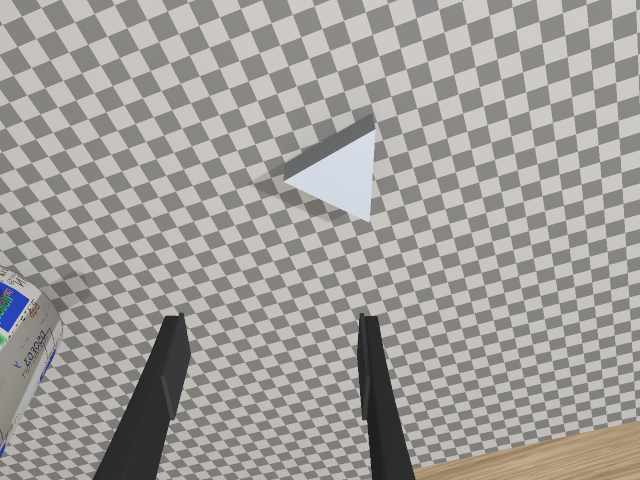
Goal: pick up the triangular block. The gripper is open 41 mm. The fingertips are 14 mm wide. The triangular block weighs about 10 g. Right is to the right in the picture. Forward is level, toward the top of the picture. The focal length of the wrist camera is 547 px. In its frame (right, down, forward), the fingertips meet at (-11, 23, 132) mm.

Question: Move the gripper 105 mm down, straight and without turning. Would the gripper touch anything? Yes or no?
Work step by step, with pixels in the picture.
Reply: Path of the gripper's tip: (273, 334) to (290, 146)
Height above the table: 110 mm to 5 mm
After 95 mm, a finger hits the triangular block at (343, 146).
Answer: Yes
